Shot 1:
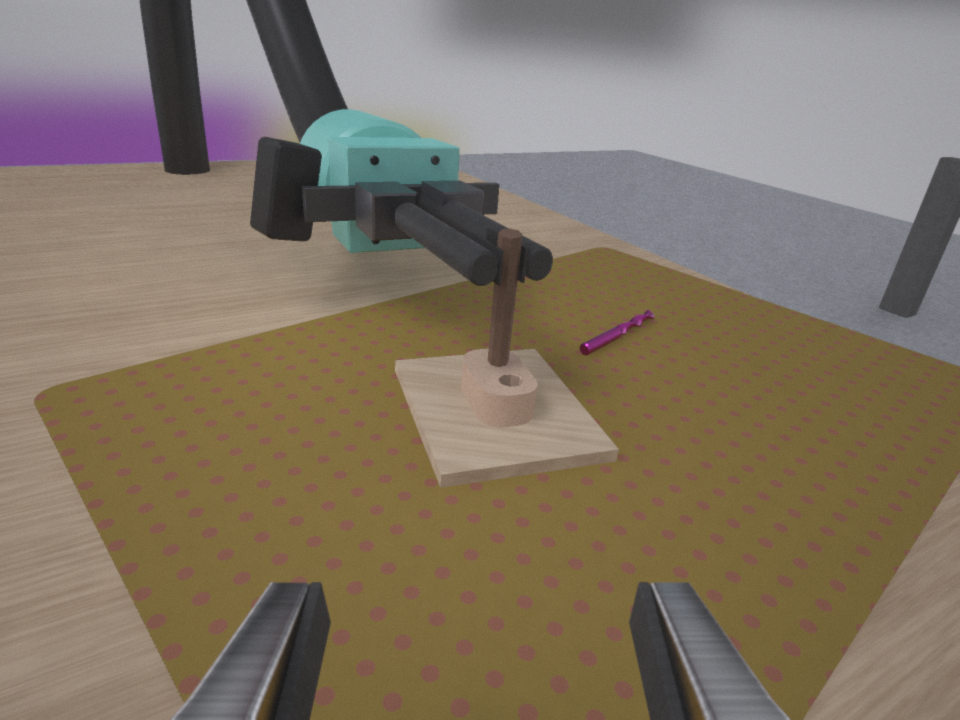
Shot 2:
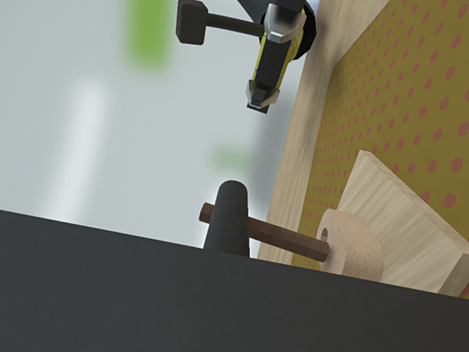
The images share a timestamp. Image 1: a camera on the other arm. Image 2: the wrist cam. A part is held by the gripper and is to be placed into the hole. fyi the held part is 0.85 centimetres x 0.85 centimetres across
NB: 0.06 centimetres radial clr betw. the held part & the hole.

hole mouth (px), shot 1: (510, 380)
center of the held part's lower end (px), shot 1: (498, 360)
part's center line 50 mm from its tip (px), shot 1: (508, 255)
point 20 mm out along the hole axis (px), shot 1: (515, 337)
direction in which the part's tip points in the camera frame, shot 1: [-0.06, 0.81, 0.58]
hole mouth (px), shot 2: (323, 237)
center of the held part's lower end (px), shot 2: (325, 252)
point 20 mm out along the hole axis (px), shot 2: (284, 229)
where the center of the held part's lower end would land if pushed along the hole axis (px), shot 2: (330, 253)
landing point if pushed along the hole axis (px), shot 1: (497, 365)

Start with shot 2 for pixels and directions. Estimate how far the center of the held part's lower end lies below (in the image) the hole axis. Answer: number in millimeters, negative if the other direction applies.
6.5

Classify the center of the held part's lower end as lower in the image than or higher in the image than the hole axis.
lower

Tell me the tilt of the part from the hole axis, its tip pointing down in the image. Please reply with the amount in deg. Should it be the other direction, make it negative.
6.1

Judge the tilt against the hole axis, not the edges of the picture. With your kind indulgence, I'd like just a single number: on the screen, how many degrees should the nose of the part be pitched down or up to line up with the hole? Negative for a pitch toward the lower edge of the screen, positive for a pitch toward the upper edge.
+6.1°

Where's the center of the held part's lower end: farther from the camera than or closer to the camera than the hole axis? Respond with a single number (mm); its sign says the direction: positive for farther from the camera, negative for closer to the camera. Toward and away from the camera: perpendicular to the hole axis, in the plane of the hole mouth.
-11.8

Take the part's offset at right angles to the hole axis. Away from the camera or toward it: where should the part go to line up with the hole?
Away from it

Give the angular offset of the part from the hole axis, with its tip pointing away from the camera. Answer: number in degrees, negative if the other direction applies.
-4.2

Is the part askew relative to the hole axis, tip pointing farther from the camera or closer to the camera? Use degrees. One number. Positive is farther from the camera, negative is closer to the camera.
-4.2
